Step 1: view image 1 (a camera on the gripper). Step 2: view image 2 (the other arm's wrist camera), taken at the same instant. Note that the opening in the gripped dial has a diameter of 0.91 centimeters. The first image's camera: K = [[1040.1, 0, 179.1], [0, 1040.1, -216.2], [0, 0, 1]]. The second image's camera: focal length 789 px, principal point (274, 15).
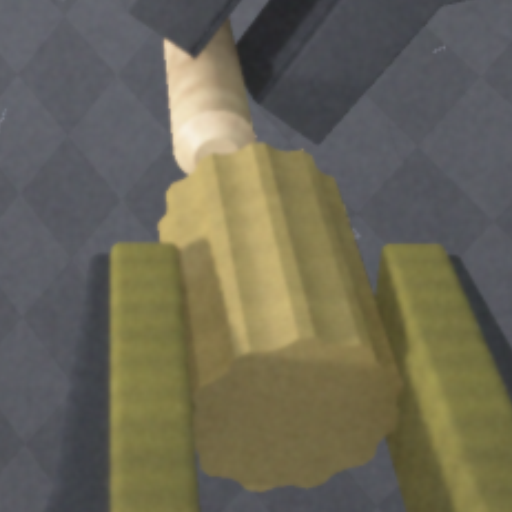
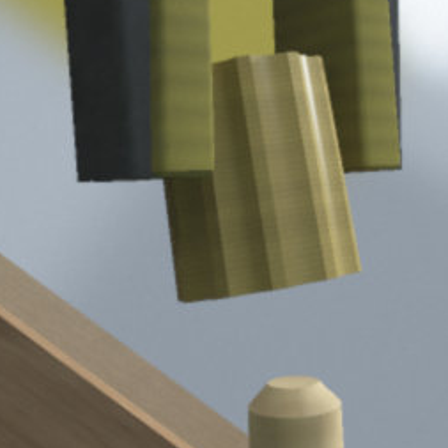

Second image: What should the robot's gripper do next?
Swing the gripped dial's tail end 7° to the right and 4° toward the viewer, pivoting on its leading end. Move the gripped dial 1.7 mm to the right and 1.6 mm away from the viewer. Then slide it straight on.
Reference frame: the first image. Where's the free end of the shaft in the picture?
(216, 158)
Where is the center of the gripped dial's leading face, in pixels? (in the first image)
(250, 214)
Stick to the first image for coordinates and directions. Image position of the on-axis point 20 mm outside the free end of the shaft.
(239, 302)
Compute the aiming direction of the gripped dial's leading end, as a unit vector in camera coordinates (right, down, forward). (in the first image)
[-0.11, -0.40, 0.91]
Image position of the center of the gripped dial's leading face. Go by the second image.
(270, 285)
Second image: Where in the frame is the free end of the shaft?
(293, 381)
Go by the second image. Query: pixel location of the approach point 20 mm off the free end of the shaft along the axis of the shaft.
(283, 168)
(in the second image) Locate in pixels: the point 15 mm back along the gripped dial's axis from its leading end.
(246, 130)
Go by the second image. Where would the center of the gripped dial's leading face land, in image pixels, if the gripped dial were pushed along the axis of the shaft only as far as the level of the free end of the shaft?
(274, 386)
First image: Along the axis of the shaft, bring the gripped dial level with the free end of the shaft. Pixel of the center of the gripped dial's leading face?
(239, 156)
